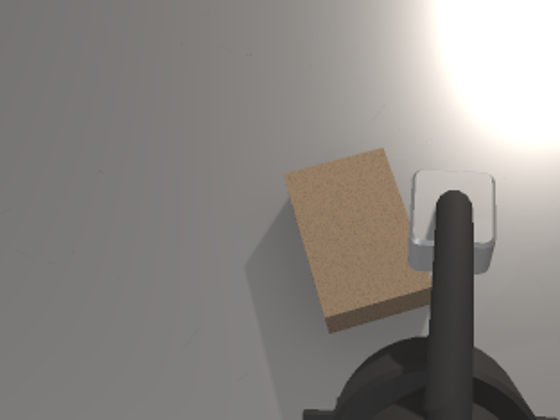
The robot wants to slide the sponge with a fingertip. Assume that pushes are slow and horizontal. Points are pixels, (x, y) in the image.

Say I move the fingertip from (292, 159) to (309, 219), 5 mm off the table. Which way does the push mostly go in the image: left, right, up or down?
down

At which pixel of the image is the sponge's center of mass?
(356, 238)

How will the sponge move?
It slides, and turns counterclockwise by about 15° (seen from above).
